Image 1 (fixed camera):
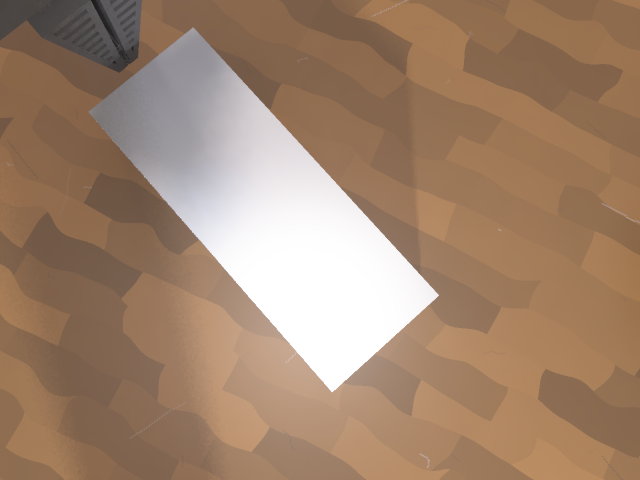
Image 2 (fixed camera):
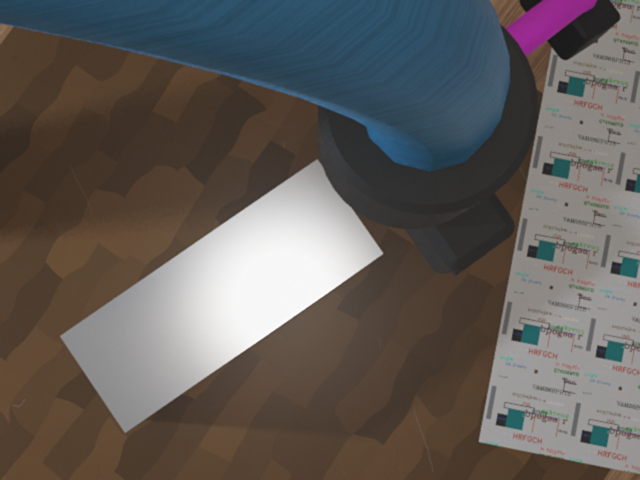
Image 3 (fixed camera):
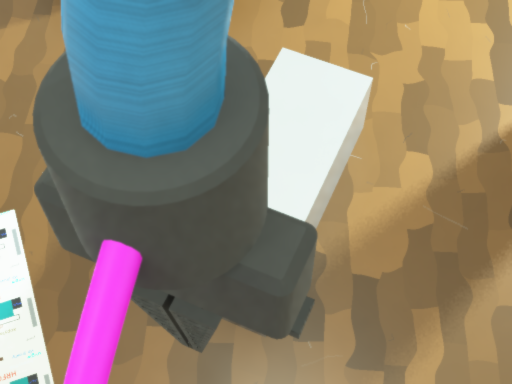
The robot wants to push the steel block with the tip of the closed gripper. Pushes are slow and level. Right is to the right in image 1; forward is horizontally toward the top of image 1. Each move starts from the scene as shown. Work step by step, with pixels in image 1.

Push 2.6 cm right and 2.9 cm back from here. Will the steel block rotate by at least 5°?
Center of mass: (264, 214)
Path: (118, 54) to (169, 111)
Looking along the push, its line passes 0.1 cm right of the center of mass.
That leaves almost no lever to turn it.
Answer: No

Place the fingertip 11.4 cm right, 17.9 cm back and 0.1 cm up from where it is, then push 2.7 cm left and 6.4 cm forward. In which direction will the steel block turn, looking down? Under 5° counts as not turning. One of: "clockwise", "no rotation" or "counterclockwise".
Center of mass: (264, 214)
Path: (354, 428) to (294, 285)
The line of the push goes through the center of mass.
That leaves almost no lever to turn it.
Answer: no rotation
